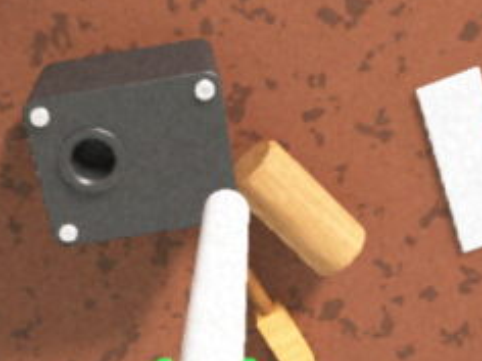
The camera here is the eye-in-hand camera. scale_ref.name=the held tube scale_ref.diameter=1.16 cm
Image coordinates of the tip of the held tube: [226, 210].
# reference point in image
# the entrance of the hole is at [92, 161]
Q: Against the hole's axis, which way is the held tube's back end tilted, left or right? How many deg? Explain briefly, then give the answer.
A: Tip at [226, 210]
50 mm back along its center line: [217, 305]
If it were straight, that would be at [243, 308]
The difference has a component of 26.7 px left
At about 4.74 px/mm, that's 26.7 / 4.74 = 5.6 mm
Its back end leans asin(5.6 / 50) = 6° that way, so its tip points right
Final answer: 6 degrees left
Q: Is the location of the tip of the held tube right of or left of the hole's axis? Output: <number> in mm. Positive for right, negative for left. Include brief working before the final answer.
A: Tip at [226, 210], hole at [92, 161]
Gap along the axis ≈ 45.6 mm
Pushed straight in, it lands at [215, 151]
Its miss has a component of 122.6 px right
Scale that way ≈ 3.16 px/mm
Offset = 122.6 / 3.16 = 38.8 mm
Final answer: +38.8
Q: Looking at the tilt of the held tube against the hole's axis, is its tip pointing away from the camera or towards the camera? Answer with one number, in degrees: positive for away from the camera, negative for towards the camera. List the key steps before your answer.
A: If it were straight, the held tube would be seen about 25° from end-on
It's seen about 24° from end-on
Its back end leans 25 - 24 = 1° towards the camera, so its tip points away from the camera
Final answer: +1
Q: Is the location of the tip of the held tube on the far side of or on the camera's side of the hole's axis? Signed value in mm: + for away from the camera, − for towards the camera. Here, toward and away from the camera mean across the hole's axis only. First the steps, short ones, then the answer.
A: Tip at [226, 210], hole at [92, 161]
Gap along the axis ≈ 45.6 mm
Pushed straight in, it lands at [215, 151]
Its miss has a component of 12.7 px towards the camera
Scale that way ≈ 2.96 px/mm
Offset = 12.7 / 2.96 = 4.3 mm
Final answer: -4.3
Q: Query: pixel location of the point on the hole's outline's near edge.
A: [92, 140]
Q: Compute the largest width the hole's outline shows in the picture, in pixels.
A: 44
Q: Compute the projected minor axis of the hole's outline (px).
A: 41
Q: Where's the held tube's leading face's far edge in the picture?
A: [224, 230]
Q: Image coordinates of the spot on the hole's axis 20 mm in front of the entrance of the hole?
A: [87, 186]
